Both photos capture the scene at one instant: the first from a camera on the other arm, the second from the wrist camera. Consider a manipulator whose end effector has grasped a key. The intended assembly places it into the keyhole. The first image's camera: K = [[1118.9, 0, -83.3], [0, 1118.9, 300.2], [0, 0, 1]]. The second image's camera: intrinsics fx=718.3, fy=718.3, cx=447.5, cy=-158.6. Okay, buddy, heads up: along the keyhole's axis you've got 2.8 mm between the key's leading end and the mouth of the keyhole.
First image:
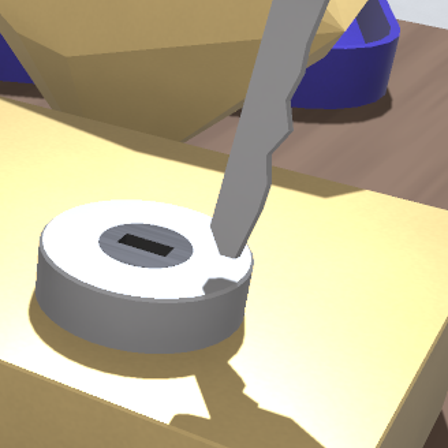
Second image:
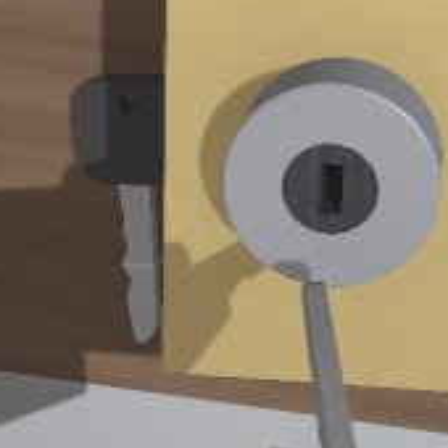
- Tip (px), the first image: (229, 255)
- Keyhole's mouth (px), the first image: (145, 245)
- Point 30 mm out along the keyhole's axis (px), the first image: (176, 16)
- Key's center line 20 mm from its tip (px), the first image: (276, 93)
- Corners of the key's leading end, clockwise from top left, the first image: (219, 254), (225, 252), (239, 257), (234, 259)
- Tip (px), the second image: (311, 289)
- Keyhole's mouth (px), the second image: (330, 189)
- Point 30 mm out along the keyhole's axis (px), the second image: (266, 412)
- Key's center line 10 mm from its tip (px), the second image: (322, 356)
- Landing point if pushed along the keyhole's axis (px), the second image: (316, 272)
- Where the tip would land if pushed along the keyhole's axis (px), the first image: (226, 275)
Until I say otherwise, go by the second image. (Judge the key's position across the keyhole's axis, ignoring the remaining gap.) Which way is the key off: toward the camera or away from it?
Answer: Away from the camera, 11 mm.
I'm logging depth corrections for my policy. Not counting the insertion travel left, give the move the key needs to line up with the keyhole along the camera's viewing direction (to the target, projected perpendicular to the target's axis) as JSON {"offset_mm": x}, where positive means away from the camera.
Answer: {"offset_mm": -11}
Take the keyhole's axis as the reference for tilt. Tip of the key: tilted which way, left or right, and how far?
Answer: 18° to the left
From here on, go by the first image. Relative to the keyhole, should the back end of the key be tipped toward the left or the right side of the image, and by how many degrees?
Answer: Toward the left side, 6 degrees
